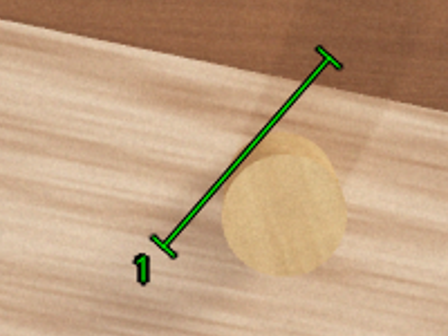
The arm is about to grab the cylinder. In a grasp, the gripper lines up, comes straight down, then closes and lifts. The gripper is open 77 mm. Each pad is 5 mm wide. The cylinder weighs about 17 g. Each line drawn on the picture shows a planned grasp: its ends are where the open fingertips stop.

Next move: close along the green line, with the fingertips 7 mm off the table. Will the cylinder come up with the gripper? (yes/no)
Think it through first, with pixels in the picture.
Open fingertips: (163, 246) and (329, 57)
Way in: clear.
The fingers overlap it by 22 mm from their tips.
They meet a corner or a slope.
That's too steep for friction to hold.
Answer: no
